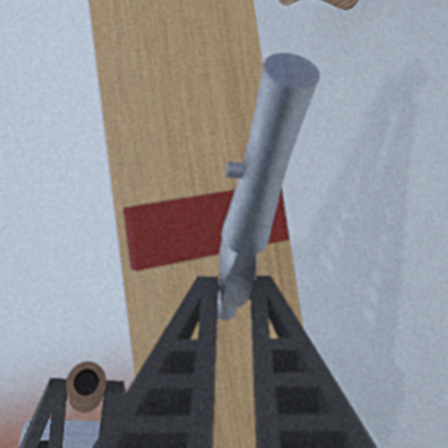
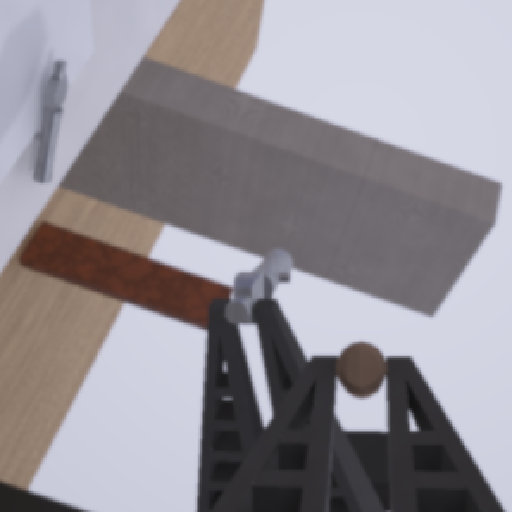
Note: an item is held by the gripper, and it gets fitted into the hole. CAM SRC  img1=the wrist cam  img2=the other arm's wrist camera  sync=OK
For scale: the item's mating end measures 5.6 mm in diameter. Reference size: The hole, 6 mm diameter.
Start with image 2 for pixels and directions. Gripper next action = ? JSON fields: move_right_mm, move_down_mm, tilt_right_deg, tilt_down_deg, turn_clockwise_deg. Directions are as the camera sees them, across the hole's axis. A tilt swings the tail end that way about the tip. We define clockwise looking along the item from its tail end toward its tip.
{"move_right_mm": 29.5, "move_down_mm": 14.8, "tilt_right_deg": -1, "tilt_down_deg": 20, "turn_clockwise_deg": 0}
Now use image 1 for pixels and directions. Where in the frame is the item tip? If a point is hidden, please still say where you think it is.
(224, 310)
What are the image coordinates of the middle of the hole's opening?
(86, 382)
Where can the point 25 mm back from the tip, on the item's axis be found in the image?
(243, 243)
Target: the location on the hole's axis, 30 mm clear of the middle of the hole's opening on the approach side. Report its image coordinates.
(87, 361)
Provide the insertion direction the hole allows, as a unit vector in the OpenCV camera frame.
[-0.20, 0.50, 0.84]
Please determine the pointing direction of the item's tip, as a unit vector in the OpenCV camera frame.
[-0.17, 0.77, 0.62]
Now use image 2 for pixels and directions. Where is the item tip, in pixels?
(236, 312)
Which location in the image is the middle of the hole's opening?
(362, 375)
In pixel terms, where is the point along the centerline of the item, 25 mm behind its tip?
(254, 291)
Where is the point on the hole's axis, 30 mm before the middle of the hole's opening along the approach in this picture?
(362, 382)
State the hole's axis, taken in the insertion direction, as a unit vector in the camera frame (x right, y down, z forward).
[-0.01, -0.33, -0.94]
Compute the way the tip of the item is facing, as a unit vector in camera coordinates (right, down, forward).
[-0.03, 0.01, -1.00]
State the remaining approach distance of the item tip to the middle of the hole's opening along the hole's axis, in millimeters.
Can't tell exactly from this far: probably 7 to 25 mm. A closer look would settle it.
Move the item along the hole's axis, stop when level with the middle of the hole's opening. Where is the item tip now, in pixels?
(224, 303)
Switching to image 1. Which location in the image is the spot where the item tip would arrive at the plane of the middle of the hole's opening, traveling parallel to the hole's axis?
(212, 324)
